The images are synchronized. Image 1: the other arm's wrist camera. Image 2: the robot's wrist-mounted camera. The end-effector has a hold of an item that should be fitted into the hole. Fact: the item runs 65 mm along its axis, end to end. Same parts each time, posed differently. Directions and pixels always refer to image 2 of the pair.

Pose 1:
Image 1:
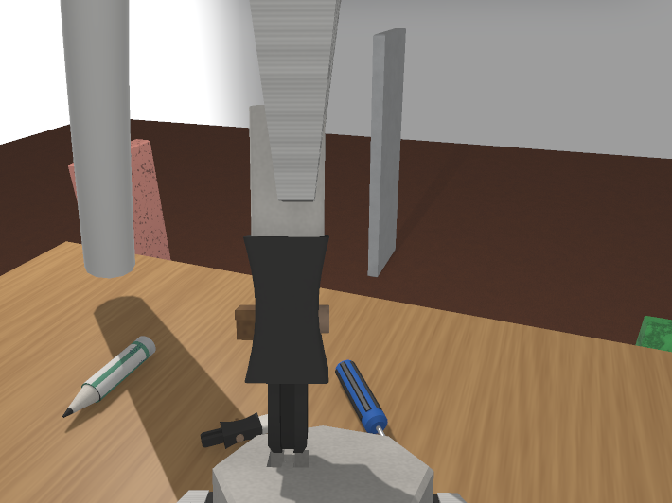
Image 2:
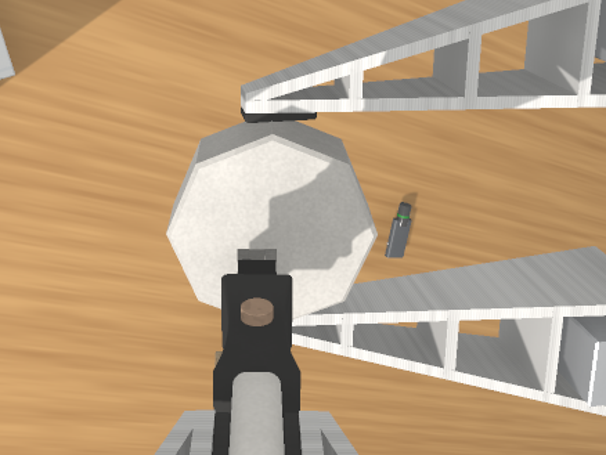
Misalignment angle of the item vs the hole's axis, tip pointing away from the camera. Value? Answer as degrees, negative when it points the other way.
0
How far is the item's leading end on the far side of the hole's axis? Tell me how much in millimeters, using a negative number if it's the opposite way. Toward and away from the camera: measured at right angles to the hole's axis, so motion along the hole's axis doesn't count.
0.0
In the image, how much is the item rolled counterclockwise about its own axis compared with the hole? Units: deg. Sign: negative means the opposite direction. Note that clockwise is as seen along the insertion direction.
0
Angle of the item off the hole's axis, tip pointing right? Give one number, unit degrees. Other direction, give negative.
0
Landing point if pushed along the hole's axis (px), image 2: [257, 266]

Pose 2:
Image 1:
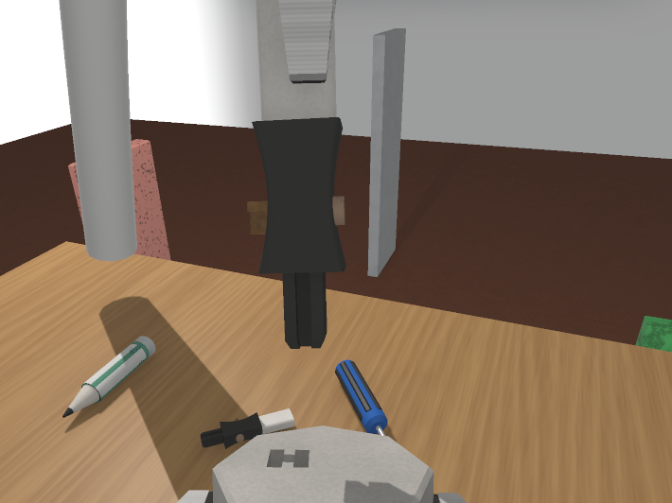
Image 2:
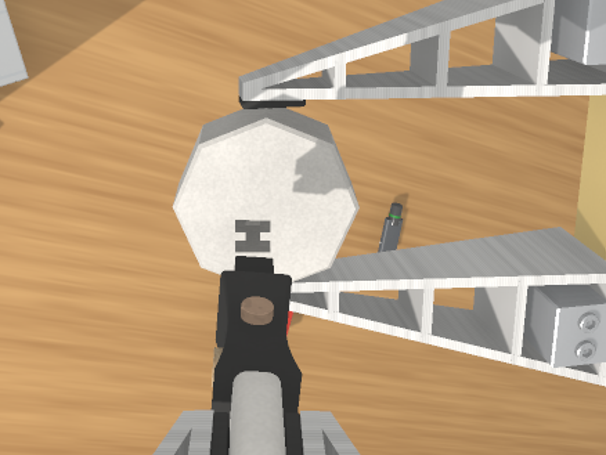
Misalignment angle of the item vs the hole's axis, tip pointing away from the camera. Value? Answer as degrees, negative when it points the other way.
-2
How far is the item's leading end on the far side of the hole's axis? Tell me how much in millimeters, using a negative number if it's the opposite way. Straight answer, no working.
-3.6
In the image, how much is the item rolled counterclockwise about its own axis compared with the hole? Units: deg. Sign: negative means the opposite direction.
-5
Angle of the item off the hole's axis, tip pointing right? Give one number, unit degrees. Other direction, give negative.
-1
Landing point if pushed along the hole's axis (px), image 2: [253, 221]

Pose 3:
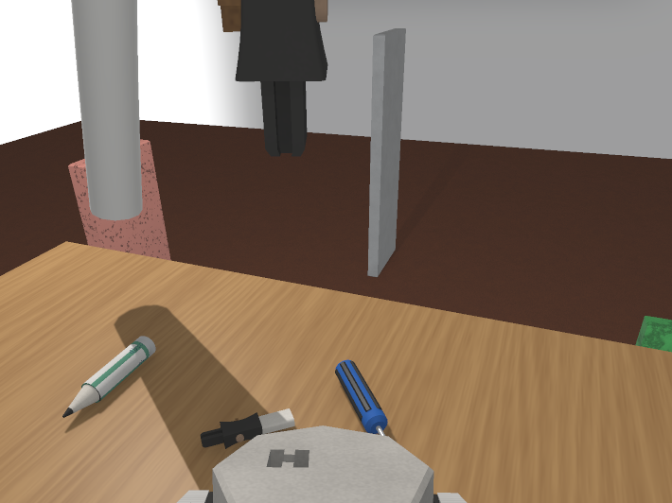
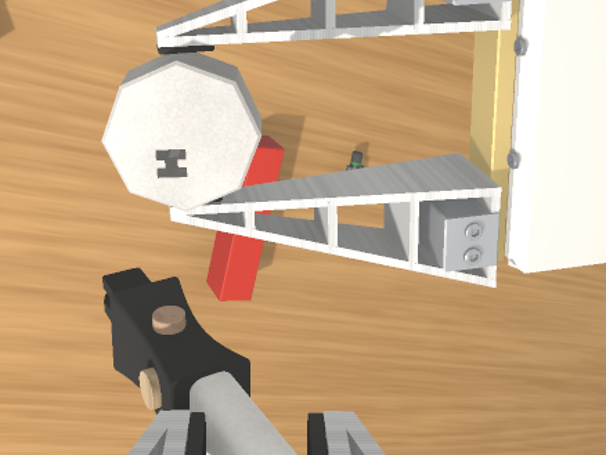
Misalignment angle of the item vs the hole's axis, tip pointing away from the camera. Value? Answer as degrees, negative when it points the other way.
10
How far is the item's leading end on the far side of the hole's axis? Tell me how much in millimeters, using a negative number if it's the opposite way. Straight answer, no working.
1.6
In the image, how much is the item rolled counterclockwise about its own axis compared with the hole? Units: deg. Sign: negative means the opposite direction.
-2
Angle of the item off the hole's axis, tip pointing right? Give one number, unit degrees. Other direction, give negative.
-27
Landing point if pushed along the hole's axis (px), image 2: [157, 165]

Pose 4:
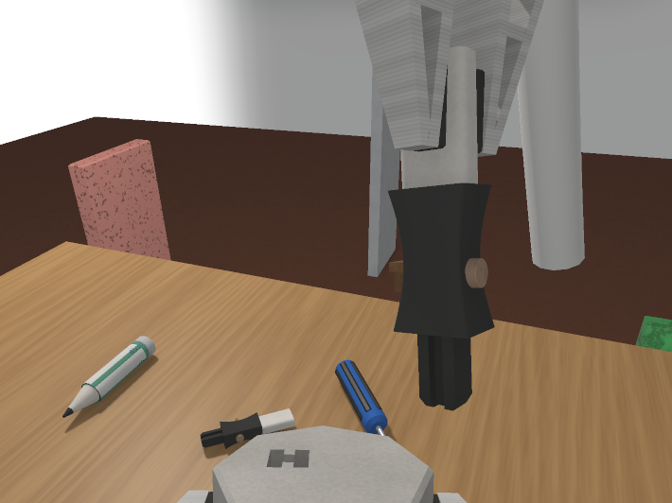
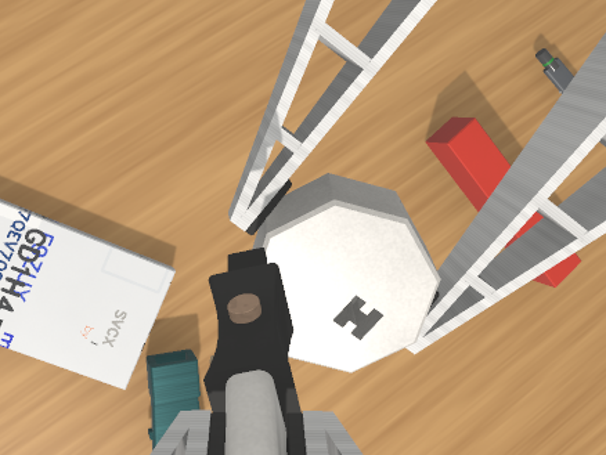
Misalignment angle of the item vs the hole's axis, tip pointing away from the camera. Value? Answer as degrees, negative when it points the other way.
-3
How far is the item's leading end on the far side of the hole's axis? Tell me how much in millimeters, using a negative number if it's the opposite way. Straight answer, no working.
-22.3
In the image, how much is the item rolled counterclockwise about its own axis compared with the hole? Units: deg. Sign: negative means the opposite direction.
-39
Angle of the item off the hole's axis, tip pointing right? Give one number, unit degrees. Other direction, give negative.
-2
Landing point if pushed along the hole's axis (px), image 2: [250, 236]

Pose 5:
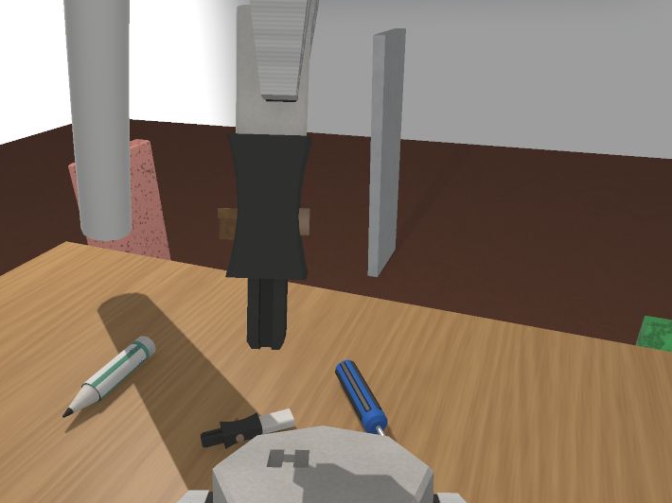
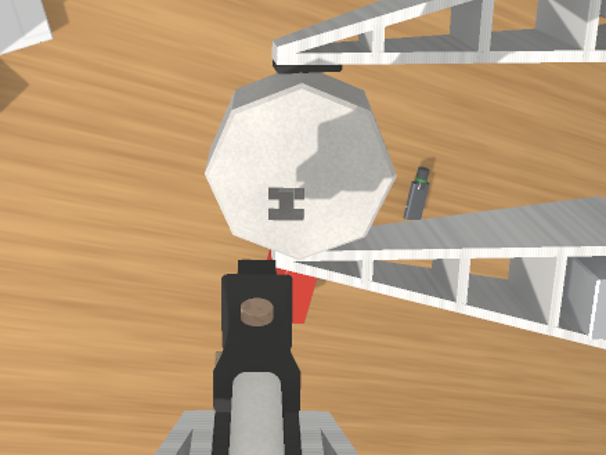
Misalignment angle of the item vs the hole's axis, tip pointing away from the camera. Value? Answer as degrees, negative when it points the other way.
2
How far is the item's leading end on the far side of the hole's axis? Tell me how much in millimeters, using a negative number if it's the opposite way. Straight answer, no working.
4.9
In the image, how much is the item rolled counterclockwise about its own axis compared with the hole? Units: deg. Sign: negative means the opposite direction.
0
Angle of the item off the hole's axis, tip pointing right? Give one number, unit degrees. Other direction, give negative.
-1
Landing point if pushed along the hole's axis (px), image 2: [259, 223]

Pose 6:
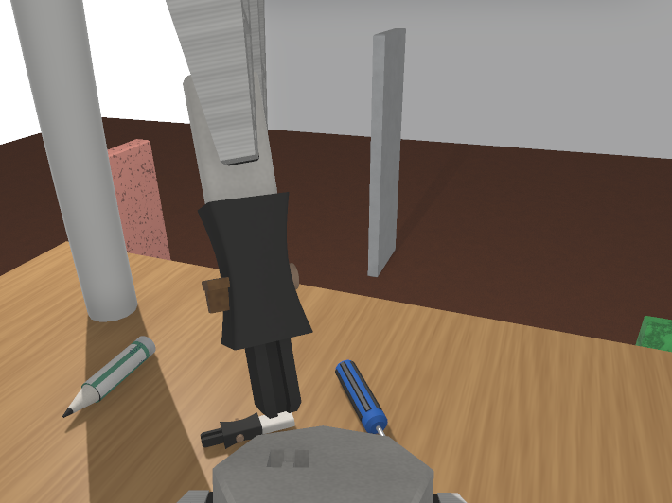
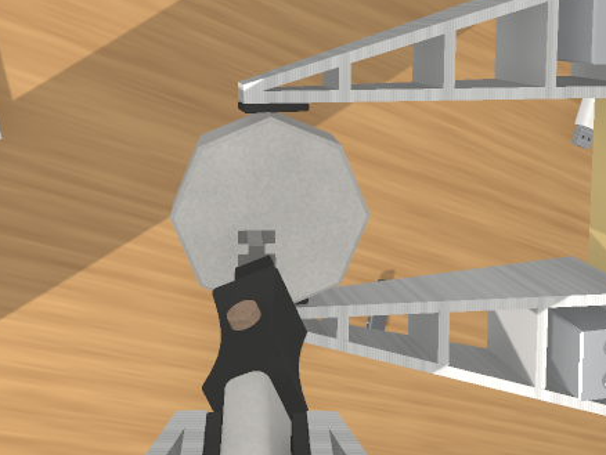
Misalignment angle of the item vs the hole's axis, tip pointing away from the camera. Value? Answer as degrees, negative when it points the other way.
-9
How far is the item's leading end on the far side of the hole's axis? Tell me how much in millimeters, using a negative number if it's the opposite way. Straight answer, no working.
1.9
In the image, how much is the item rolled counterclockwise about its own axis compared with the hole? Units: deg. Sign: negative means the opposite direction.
23
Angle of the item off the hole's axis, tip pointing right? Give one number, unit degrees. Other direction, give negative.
4
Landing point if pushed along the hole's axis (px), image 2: [257, 257]
